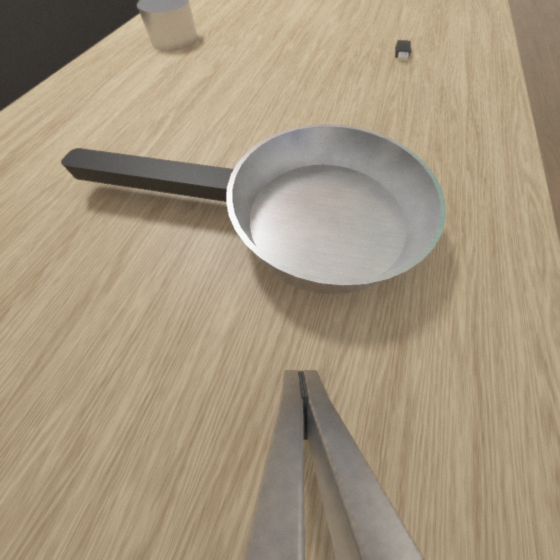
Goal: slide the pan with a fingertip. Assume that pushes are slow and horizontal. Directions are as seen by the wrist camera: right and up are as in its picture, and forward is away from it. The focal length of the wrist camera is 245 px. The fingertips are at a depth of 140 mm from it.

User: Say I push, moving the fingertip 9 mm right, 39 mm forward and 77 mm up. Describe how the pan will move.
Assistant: It slides along with almost no turn.
